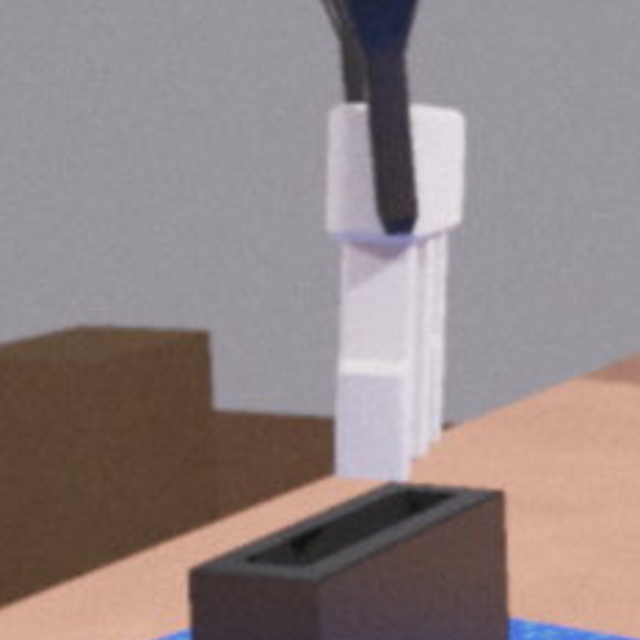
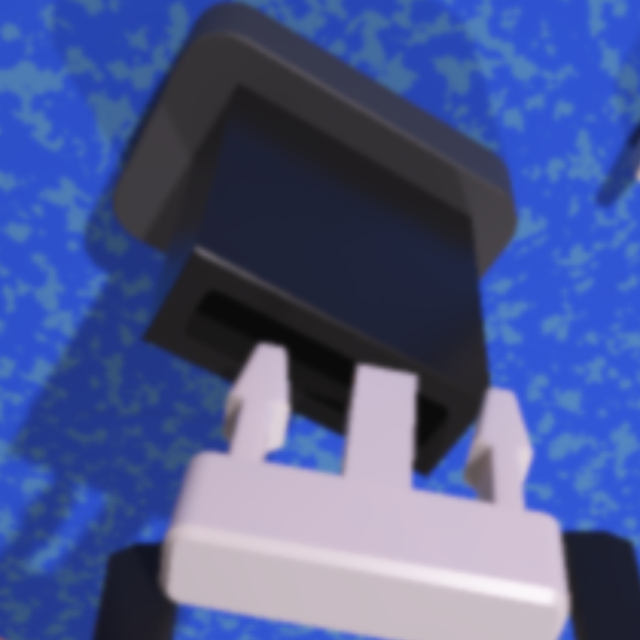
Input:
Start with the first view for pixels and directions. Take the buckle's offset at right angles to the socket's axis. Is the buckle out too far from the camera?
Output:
No
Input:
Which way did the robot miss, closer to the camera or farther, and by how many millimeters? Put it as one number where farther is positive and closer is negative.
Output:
-8.3 mm
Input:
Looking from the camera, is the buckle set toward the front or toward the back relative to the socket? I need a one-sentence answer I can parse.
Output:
It is set toward the front.
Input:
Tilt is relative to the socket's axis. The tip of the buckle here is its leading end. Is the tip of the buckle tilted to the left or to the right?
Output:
The tip is tilted to the left.
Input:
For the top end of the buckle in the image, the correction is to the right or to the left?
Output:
left
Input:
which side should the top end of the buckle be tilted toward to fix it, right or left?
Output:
left
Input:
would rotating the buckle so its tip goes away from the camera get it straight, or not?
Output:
yes
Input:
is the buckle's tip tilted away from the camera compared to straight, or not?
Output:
no
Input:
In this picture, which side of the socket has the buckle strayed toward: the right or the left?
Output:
It has strayed toward the right.
